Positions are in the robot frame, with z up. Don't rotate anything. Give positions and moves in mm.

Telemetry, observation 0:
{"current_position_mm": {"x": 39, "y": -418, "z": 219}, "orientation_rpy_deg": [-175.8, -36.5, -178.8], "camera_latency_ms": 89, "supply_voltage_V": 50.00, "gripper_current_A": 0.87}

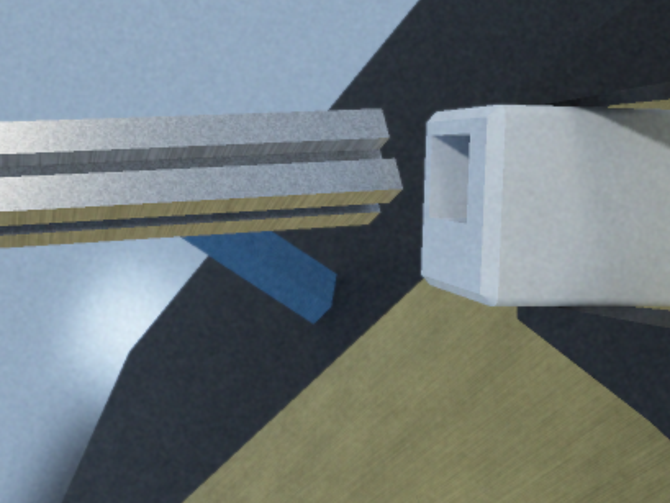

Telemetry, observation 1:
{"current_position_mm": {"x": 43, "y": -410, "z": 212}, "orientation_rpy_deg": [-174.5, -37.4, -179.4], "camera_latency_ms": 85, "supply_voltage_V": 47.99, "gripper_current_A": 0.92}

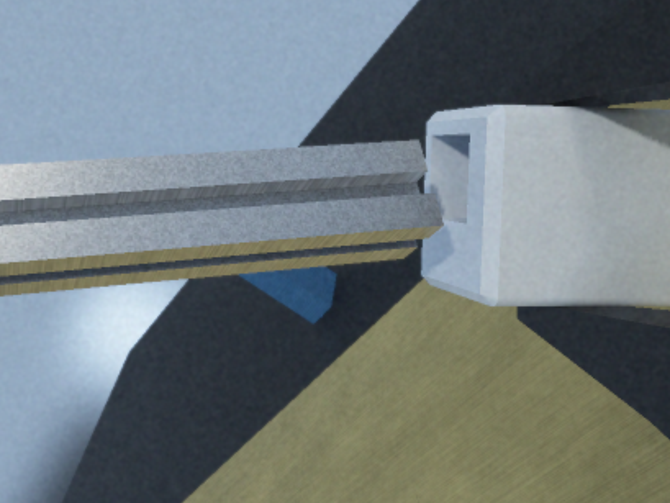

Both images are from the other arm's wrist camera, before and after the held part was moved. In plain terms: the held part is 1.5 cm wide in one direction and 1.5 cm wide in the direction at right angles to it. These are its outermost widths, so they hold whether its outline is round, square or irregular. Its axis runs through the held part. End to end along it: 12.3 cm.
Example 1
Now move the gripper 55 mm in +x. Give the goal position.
{"x": 98, "y": -410, "z": 212}

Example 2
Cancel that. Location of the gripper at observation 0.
{"x": 39, "y": -418, "z": 219}
